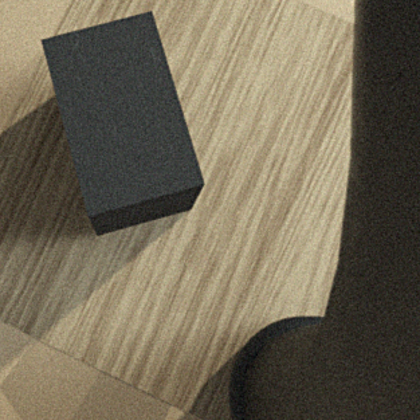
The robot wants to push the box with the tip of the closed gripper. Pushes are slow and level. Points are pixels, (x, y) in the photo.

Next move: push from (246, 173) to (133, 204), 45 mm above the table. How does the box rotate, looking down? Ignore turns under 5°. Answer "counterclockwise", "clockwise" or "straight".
clockwise
